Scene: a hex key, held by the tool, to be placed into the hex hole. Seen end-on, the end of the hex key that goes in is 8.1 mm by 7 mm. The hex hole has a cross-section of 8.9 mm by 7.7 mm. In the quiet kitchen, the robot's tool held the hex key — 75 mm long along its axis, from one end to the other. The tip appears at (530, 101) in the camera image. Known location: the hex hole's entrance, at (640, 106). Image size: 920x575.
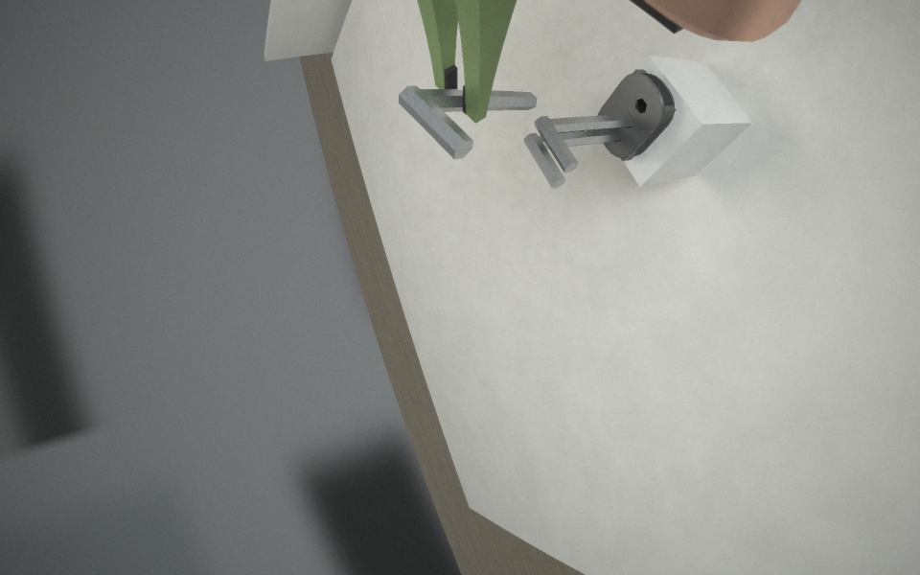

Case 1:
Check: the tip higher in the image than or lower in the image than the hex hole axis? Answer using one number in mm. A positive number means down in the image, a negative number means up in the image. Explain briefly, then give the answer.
Tip at (530, 101), hex hole at (640, 106)
Gap along the axis ≈ 75.9 mm
Pushed straight in, it lands at (639, 98)
Its miss has a component of 7.9 px up in the image
Scale that way ≈ 1.83 px/mm
Offset = 7.9 / 1.83 = 4.3 mm
Answer: -4.3
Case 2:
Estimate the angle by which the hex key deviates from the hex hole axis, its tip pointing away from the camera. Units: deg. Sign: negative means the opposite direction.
21
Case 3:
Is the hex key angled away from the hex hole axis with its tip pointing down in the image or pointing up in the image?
down
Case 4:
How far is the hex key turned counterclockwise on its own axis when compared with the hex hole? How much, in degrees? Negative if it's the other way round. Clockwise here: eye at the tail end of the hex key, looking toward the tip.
7
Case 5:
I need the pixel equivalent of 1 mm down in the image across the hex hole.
1.8
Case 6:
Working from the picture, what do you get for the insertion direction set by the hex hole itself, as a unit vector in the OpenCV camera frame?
[0.86, -0.27, 0.43]
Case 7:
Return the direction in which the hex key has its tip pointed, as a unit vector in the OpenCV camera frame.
[0.63, -0.31, 0.71]
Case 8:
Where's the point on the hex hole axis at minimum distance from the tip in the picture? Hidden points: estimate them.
(531, 110)
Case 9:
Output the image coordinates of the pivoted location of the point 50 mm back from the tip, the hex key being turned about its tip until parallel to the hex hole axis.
(426, 110)
